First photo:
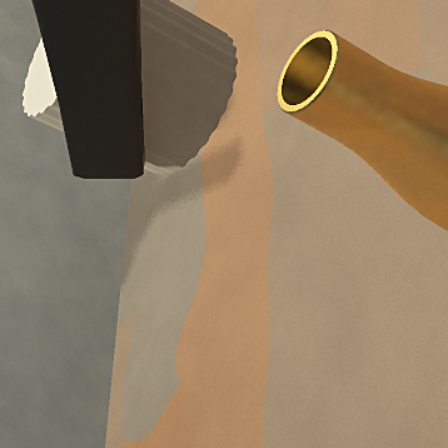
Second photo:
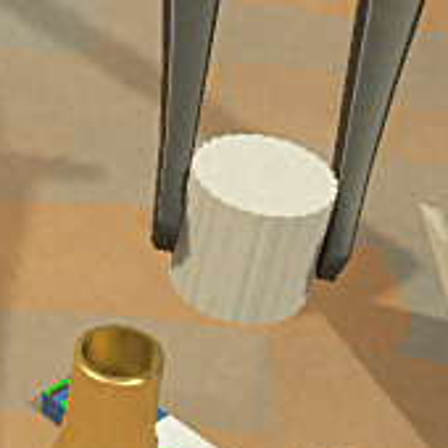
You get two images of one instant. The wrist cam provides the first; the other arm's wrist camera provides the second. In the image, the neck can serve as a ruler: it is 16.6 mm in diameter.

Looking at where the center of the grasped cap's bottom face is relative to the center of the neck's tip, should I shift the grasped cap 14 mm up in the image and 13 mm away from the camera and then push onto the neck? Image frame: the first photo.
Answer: Not yet. Swing the grasped cap's back end 4° away from the camera, pivoting on its leading end. Then make that move, and slide it straight on.
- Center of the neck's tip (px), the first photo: [306, 70]
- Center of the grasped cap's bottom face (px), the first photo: [187, 101]
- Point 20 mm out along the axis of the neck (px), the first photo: [215, 18]
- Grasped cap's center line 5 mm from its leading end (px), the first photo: [161, 88]
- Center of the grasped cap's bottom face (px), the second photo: [237, 281]
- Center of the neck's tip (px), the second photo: [119, 352]
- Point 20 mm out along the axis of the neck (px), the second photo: [131, 264]
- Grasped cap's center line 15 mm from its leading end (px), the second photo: [256, 208]
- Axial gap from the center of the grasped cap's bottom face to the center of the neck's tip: 22 mm
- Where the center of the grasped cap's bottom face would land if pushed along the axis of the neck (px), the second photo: [218, 379]
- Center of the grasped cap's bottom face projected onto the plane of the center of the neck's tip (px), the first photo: [299, 159]
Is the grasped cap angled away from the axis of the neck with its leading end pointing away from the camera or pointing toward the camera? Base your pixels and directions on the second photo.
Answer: Toward
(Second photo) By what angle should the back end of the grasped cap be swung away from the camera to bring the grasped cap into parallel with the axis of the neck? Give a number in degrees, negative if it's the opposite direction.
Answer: -2
